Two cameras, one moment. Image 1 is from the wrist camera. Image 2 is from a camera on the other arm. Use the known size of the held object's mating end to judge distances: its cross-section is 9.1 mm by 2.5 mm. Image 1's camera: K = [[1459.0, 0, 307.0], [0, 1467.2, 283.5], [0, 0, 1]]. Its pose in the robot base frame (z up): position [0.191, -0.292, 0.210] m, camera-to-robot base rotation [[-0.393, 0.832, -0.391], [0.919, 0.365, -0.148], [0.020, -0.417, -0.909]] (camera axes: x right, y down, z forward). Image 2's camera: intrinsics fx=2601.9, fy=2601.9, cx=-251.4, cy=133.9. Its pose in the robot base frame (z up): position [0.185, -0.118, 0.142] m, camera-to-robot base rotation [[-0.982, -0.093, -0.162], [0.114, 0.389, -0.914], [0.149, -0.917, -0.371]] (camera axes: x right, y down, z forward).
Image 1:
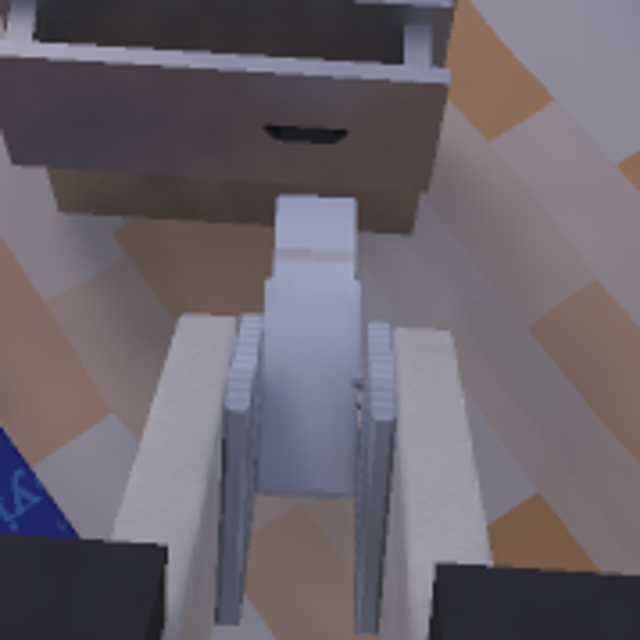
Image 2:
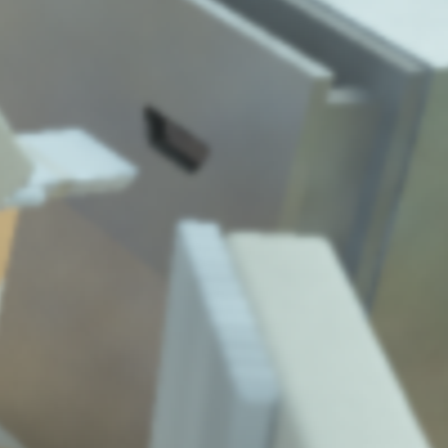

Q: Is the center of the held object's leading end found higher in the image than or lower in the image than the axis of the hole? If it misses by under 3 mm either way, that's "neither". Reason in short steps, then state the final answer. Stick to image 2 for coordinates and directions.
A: Tip at (106, 162), hole at (173, 142)
Gap along the axis ≈ 8.3 mm
Pushed straight in, it lands at (183, 157)
Its miss has a component of 15.7 px down in the image
Scale that way ≈ 11.34 px/mm
Offset = 15.7 / 11.34 = 1.4 mm
Answer: neither
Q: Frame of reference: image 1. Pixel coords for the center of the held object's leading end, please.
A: (316, 201)
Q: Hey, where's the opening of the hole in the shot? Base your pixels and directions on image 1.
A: (305, 134)
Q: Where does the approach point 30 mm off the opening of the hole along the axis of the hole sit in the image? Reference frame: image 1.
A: (288, 375)
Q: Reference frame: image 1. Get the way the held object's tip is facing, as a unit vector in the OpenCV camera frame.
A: [0.03, -0.92, 0.39]
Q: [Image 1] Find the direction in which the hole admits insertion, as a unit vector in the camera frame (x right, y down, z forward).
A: [0.06, -0.91, 0.42]
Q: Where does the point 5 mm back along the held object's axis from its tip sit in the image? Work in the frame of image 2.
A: (58, 167)
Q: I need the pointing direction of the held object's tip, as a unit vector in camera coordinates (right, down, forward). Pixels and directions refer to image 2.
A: [0.88, -0.08, 0.47]
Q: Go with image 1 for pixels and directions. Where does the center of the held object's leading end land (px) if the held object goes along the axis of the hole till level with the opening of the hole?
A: (320, 138)
